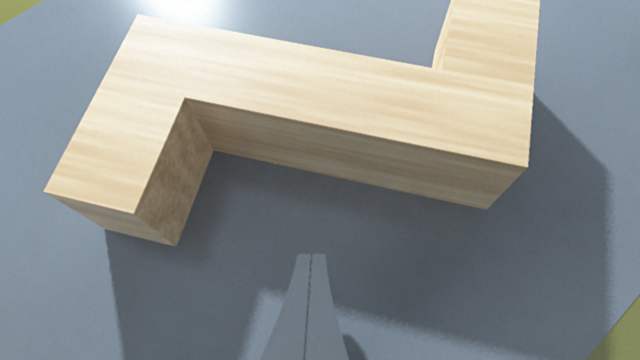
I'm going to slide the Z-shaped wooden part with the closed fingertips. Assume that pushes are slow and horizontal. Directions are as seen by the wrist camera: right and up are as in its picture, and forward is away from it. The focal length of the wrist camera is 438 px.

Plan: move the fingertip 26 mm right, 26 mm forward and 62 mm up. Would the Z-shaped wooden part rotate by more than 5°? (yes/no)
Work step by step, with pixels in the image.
The push goes from [311, 260] to [390, 59].
In the image, it goes mostly up.
The center of mass is at [316, 114]. Projected to the push's height, it's at [316, 119].
The push's line passes right of the center of mass.
Pushing up, right of the center of mass, turns it counterclockwise.
Answer: yes

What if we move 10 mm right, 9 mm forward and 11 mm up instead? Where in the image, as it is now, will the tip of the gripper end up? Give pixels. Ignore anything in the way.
[346, 217]
